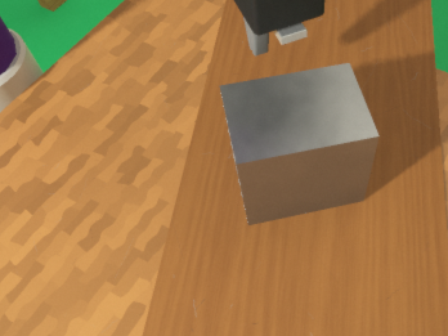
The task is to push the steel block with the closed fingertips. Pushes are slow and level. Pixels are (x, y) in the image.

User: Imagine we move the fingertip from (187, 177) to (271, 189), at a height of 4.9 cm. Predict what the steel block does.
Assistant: It slides, and turns counterclockwise by about 25° (seen from above).
